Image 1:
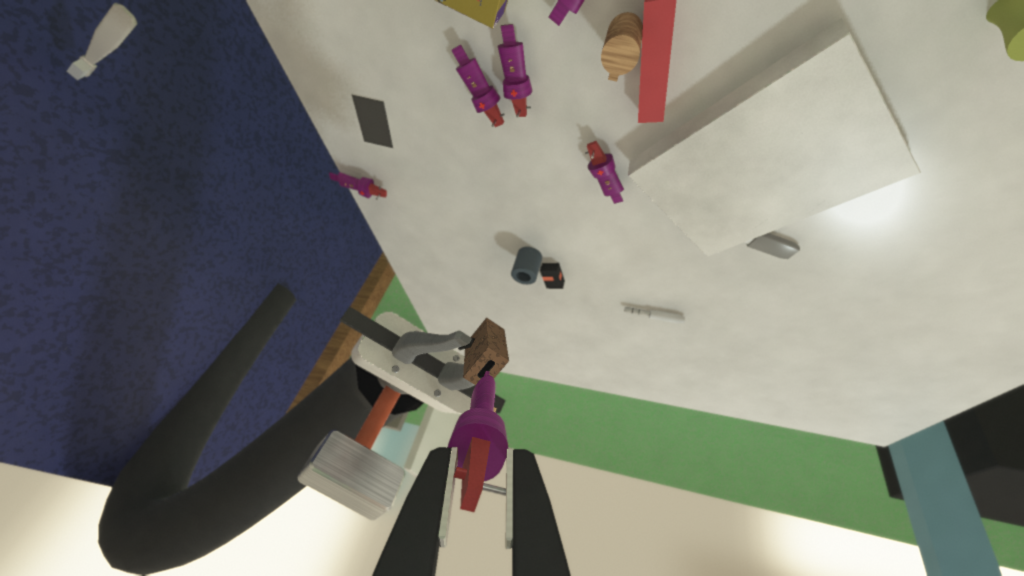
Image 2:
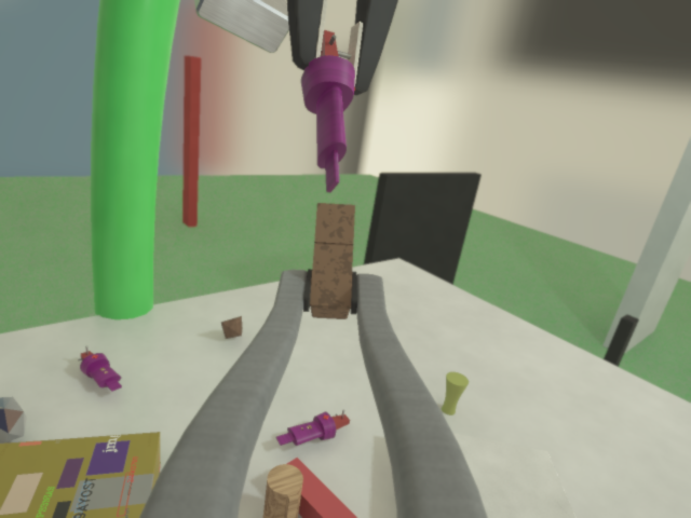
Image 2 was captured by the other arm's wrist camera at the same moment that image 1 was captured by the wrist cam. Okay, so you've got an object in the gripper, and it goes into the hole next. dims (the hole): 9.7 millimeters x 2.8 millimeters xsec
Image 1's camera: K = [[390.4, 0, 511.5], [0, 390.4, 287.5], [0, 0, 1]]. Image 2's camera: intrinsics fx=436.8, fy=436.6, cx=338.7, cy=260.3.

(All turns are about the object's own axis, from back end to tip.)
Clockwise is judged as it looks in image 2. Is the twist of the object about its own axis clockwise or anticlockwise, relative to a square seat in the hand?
Anticlockwise

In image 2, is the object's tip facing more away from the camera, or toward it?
Toward
